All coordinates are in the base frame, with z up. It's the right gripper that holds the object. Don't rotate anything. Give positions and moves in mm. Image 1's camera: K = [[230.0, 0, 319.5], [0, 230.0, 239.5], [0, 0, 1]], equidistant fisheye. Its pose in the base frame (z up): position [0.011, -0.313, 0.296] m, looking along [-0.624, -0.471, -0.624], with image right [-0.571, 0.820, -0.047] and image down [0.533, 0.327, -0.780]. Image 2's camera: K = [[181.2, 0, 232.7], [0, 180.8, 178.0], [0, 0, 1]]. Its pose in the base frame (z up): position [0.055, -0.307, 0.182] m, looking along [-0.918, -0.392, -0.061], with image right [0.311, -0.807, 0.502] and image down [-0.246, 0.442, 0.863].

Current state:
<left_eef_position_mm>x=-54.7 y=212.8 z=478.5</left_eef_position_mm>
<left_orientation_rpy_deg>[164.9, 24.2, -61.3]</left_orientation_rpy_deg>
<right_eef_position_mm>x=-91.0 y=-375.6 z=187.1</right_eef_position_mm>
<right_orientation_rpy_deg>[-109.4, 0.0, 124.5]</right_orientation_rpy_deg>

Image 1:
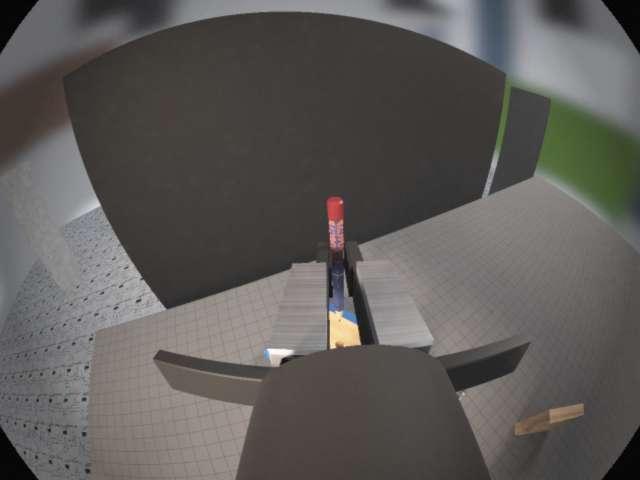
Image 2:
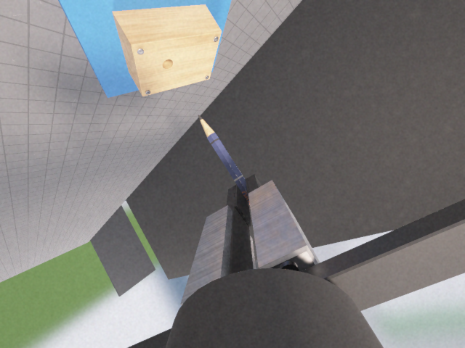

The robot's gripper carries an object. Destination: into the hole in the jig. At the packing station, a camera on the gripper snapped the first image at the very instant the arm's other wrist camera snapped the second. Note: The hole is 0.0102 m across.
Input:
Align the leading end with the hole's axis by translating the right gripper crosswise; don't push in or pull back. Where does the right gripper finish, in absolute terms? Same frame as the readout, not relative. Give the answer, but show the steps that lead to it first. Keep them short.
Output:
Now at x=-91.0 y=-375.6 z=187.1
Move by x=-2.8 y=-0.5 z=0.0
x: -91.0 - 2.8 = -93.8
y: -375.6 - 0.5 = -376.1
z: 187.1 + 0.0 = 187.1
Final answer: x=-93.8 y=-376.1 z=187.1
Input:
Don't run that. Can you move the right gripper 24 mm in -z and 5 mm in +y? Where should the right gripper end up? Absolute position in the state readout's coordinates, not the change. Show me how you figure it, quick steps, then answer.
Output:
Now at x=-91.0 y=-375.6 z=187.1
Move by x=0.0 y=5.0 z=-24.0
x: -91.0 + 0.0 = -91.0
y: -375.6 + 5.0 = -370.6
z: 187.1 - 24.0 = 163.1
Final answer: x=-91.0 y=-370.6 z=163.1
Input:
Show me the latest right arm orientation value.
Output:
[-109.4, 0.0, 124.5]
